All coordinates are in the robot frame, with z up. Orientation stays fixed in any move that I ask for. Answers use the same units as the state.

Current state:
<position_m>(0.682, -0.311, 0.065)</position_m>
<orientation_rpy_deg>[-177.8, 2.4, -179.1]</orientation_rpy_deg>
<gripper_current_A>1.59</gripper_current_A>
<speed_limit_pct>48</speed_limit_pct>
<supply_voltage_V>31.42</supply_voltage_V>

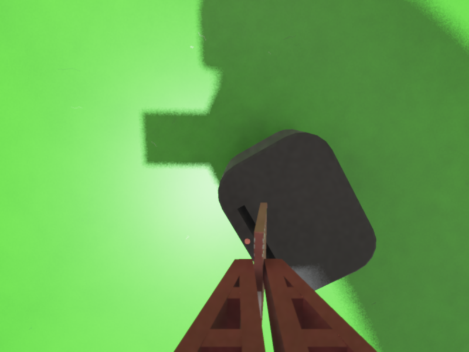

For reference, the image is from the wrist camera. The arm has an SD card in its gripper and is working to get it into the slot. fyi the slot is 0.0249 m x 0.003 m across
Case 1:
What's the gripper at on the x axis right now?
0.682
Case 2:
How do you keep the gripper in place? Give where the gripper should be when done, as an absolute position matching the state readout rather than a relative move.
(0.682, -0.311, 0.065)
